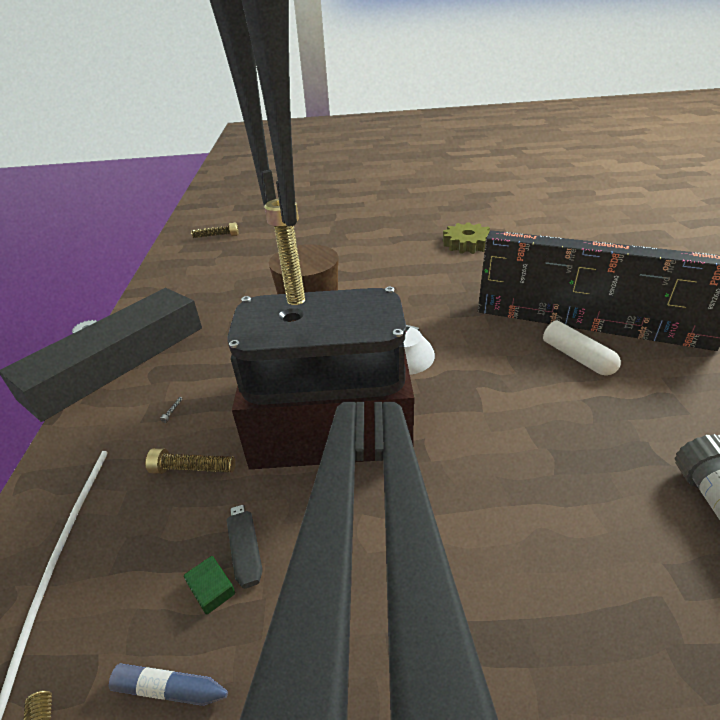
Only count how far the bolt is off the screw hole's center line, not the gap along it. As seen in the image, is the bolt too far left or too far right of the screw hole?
Too far right
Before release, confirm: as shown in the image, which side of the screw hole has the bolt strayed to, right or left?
Right
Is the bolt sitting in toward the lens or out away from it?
in
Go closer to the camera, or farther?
Farther.
